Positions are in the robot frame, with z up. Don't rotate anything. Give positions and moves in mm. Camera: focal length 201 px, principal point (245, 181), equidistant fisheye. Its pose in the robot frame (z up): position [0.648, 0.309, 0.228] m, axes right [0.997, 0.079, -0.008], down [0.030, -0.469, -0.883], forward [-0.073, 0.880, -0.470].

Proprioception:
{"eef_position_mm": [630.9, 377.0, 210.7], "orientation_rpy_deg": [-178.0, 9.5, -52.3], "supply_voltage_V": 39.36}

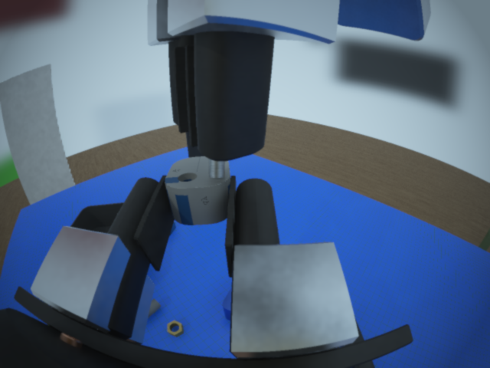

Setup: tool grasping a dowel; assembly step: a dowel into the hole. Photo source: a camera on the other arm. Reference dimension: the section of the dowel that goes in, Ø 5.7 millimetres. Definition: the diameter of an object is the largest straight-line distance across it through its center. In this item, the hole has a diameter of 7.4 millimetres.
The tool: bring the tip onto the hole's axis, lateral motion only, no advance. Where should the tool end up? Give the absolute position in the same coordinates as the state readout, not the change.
[619.4, 377.6, 210.7]
